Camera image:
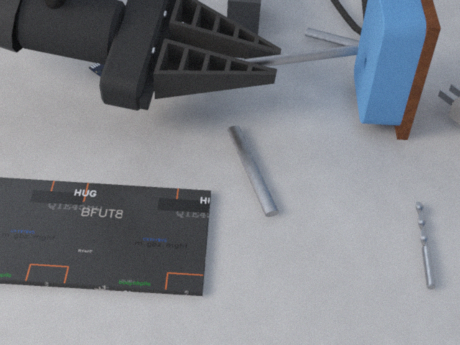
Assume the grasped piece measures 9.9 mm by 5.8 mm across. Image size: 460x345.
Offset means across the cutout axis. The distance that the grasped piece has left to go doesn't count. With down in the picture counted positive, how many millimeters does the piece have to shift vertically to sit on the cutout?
9.4 mm

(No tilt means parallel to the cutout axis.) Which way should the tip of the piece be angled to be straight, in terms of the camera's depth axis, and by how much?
Toward the camera, 6°

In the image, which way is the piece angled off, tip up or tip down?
Tip up

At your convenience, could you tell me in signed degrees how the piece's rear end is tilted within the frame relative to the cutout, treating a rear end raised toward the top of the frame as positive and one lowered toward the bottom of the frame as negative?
-10°
